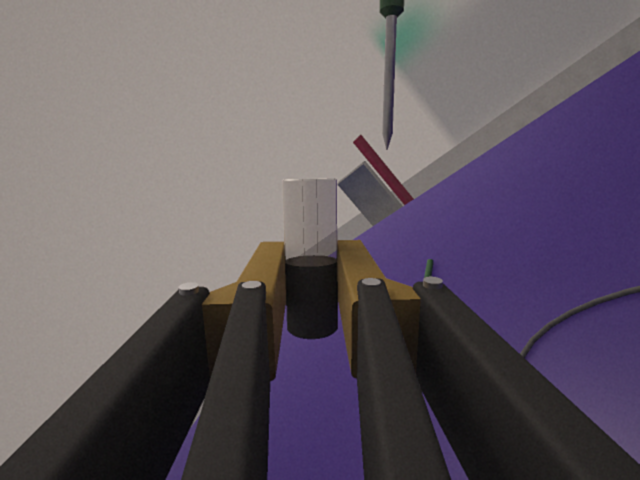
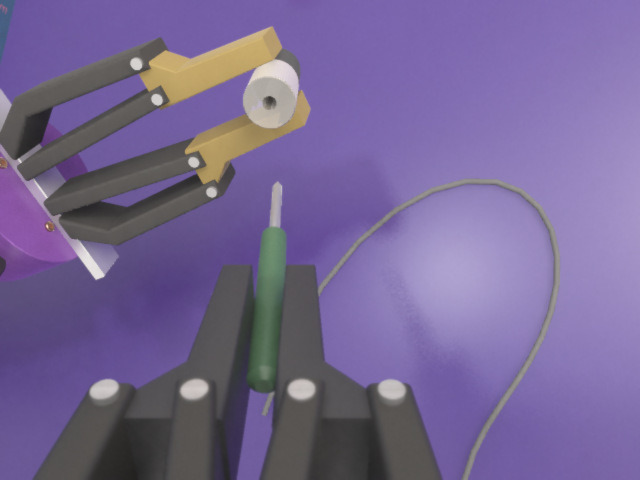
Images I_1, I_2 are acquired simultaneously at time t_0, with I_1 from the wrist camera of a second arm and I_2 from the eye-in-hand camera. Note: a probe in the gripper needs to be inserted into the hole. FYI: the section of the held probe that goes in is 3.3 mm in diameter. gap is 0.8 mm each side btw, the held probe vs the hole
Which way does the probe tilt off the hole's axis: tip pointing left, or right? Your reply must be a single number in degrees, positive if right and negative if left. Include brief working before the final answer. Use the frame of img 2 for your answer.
Tip at [277, 182]
50 mm back along its center line: [273, 251]
If it were straight, that would be at [266, 249]
The difference has a component of 7.0 px right
At about 3.51 px/mm, that's 7.0 / 3.51 = 2.0 mm
Its back end leans asin(2.0 / 50) = 2° that way, so its tip points left
=> -2
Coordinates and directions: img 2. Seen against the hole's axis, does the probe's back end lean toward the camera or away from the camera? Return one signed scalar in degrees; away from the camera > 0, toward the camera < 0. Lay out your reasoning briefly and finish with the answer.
If it were straight, the probe would be seen about 23° from end-on
It's seen about 23° from end-on
Its back end leans 23 - 23 = 0°
=> 0
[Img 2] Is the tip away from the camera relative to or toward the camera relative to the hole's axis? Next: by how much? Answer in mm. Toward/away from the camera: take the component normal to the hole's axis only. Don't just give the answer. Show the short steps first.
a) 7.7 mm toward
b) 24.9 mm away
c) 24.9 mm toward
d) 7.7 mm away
Img 2: tip at [277, 182], hole at [269, 103]
Img 1: tip at [386, 149], hole at [309, 178]
Let g be the gap along the axis, d the offset away from img 2's camera, and s the offset to the right in img 2
s ≈ 8.8 mm
In img 2 it looks 25.7 mm out along the axis: 0.27 g + 0.96 d - 0.07 s = 25.7
In img 1 it looks 8.8 mm out along the axis: 1.0 g = 8.8
Solving: g = 8.8 mm, d = 24.9 mm
=> b
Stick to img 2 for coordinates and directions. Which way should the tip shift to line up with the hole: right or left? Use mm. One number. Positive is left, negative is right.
8.8
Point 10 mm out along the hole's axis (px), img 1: [308, 149]
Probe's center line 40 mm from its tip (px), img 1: [391, 16]
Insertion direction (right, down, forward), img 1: [0.02, 0.99, 0.16]
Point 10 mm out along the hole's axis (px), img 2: [267, 110]
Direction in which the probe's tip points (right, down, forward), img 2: [-0.04, -0.49, 0.87]
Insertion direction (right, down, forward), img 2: [0.00, -0.47, 0.88]
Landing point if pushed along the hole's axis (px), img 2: [279, 172]
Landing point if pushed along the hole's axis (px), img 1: [386, 177]
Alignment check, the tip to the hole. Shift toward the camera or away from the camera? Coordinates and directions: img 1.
Away
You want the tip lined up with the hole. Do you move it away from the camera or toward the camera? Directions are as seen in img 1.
Away
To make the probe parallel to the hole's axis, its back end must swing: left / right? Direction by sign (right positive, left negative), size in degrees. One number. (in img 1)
-1
